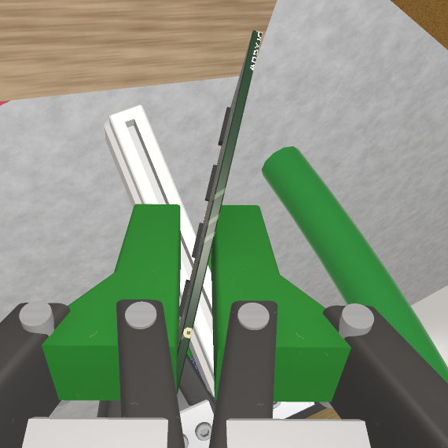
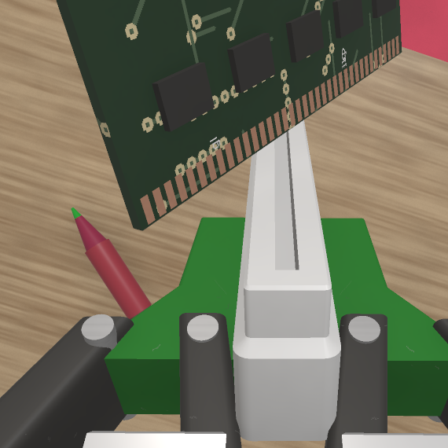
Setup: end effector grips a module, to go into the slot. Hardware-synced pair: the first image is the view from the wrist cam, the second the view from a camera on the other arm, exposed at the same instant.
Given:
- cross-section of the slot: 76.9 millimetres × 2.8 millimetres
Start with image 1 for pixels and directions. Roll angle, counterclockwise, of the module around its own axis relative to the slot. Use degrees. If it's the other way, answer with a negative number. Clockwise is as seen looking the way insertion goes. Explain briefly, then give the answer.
Across its leading end, its midline runs from (168, 384) to (231, 114)
Matched to the slot, that would run from (252, 377) to (148, 120)
So it's rolled about 35° clockwise
Answer: -35

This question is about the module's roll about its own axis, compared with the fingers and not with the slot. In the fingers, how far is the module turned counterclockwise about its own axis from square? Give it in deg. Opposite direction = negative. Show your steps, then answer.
Across its leading end, its midline runs from (168, 384) to (231, 114)
Square in the fingers, that would run from (198, 388) to (201, 110)
So it's rolled about 13° clockwise
Answer: -13

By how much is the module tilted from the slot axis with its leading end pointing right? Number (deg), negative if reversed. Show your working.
Leading end at (200, 248)
50 mm back along its center line: (204, 252)
If it were straight, that would be at (242, 222)
The difference has a component of 37.0 px left
At about 5.72 px/mm, that's 37.0 / 5.72 = 6.5 mm
Its back end leans asin(6.5 / 50) = 7° that way, so its leading end points right
Answer: +7

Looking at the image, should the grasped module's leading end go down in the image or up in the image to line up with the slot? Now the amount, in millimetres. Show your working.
Leading end at (200, 248), slot at (182, 248)
Gap along the axis ≈ 7.1 mm
Pushed straight in, it lands at (196, 250)
Its miss has a component of 2.3 px down in the image
Scale that way ≈ 3.64 px/mm
Offset = 2.3 / 3.64 = 0.6 mm
Answer: Up, 0.6 mm

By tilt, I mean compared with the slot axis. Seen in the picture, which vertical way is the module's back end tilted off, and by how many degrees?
Down, 6°

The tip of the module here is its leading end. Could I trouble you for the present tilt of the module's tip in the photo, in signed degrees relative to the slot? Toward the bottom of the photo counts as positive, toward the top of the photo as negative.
-6°

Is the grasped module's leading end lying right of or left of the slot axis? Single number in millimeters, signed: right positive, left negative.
+4.0

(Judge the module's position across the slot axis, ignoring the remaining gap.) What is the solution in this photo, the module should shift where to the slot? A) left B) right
A

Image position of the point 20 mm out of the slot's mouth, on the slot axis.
(191, 240)

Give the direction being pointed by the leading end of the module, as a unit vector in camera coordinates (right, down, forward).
[-0.01, 0.03, 1.00]

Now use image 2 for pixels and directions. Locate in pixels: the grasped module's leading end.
(303, 118)

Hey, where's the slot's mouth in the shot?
(282, 153)

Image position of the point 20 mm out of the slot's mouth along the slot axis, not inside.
(283, 35)

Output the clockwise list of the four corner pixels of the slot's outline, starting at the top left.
(274, 97), (285, 97), (299, 267), (275, 267)

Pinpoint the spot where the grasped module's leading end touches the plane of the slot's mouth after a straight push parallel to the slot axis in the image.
(302, 157)

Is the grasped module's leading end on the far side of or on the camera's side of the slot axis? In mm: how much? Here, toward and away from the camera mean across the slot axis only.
Camera's side, 2.0 mm

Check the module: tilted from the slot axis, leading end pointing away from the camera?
Yes

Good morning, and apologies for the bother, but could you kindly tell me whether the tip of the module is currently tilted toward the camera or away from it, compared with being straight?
Away

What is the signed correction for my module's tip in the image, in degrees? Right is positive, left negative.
-9°

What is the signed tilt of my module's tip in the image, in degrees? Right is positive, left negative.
9°
